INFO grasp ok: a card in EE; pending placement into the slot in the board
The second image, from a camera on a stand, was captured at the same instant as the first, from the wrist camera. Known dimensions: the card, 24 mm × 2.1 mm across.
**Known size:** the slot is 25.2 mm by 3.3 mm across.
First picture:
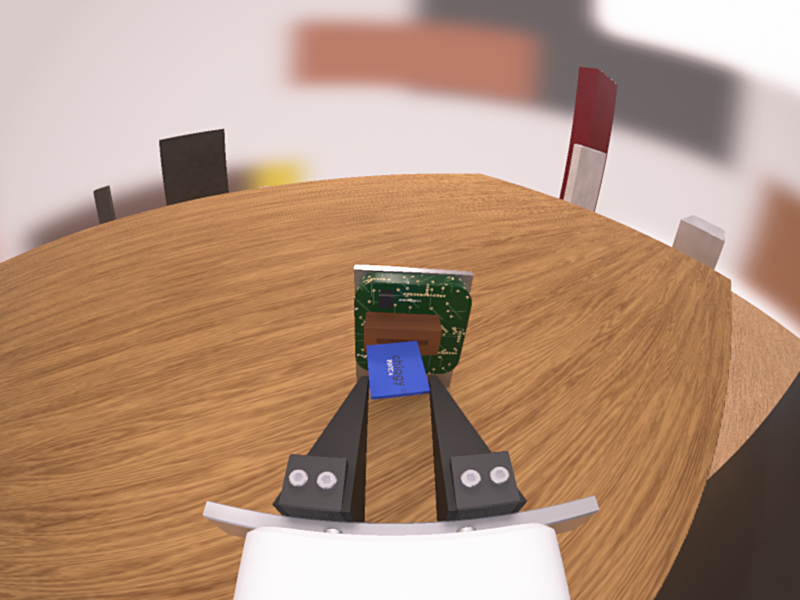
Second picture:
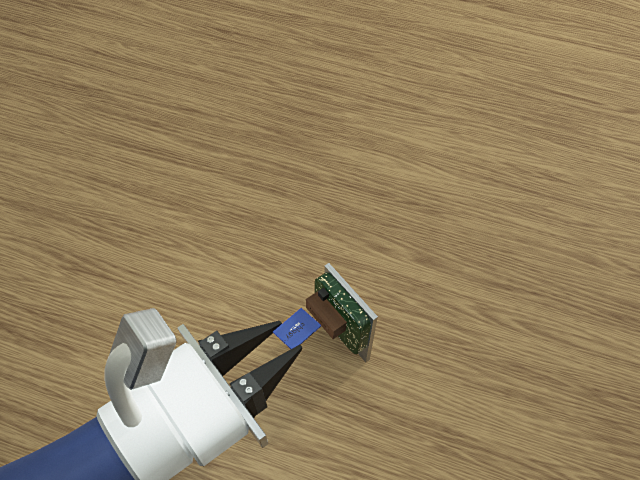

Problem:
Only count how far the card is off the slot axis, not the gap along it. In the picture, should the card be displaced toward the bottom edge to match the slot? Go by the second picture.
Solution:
Yes
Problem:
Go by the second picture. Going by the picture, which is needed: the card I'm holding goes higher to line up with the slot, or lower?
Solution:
lower
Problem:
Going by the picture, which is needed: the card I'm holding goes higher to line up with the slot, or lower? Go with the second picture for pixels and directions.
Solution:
lower
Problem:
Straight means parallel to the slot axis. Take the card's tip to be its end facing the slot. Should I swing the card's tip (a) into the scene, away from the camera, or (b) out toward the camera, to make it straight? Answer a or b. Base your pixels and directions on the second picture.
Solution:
b
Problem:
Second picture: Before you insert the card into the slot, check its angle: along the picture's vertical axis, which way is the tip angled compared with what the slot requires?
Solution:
Up
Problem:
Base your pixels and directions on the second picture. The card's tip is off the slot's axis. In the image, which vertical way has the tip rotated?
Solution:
Up
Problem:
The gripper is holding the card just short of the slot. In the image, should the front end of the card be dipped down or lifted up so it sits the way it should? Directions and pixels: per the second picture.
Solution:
down
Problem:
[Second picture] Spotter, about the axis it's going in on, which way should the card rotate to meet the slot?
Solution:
Clockwise
